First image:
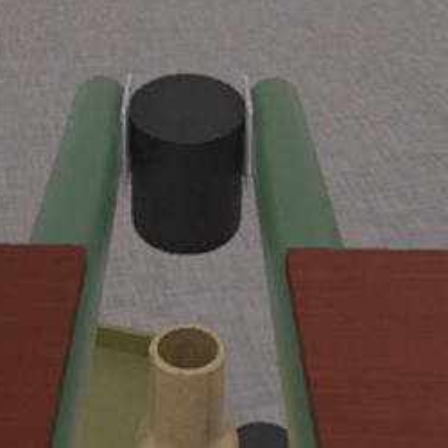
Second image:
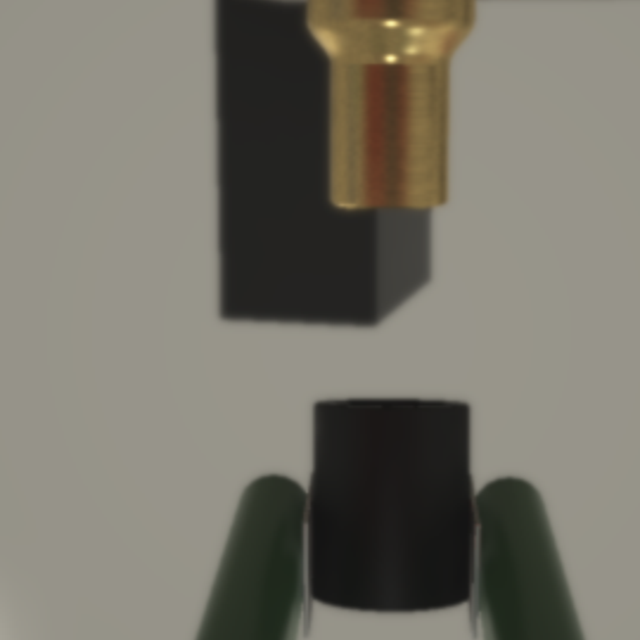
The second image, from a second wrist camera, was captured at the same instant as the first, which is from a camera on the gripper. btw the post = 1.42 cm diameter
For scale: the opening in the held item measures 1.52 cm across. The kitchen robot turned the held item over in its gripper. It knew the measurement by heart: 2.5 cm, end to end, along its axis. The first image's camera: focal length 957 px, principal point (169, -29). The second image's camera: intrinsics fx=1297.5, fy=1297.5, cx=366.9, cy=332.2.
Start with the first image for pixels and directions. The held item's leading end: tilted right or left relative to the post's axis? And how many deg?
0°
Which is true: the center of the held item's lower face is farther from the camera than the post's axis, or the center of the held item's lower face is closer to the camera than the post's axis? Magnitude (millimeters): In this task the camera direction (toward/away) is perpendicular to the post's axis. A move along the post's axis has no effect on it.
3.5 mm farther
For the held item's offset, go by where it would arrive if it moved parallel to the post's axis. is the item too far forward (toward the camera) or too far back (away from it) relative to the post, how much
too far back, 3.5 mm
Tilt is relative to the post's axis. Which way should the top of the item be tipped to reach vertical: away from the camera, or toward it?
away
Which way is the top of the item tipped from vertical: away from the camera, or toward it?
toward
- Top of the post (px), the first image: (187, 347)
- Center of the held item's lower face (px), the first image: (186, 216)
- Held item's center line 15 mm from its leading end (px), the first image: (186, 151)
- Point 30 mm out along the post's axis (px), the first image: (189, 205)
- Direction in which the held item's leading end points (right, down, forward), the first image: [0.00, 0.88, 0.47]
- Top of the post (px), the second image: (389, 203)
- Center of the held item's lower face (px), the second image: (392, 402)
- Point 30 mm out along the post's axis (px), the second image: (388, 443)
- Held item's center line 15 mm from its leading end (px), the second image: (391, 520)
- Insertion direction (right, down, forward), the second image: [0.00, -0.98, -0.19]
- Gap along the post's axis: 25.6 mm
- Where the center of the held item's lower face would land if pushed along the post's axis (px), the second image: (393, 200)
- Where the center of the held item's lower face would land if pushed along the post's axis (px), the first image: (185, 335)
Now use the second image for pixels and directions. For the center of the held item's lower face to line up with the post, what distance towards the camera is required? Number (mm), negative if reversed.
3.5
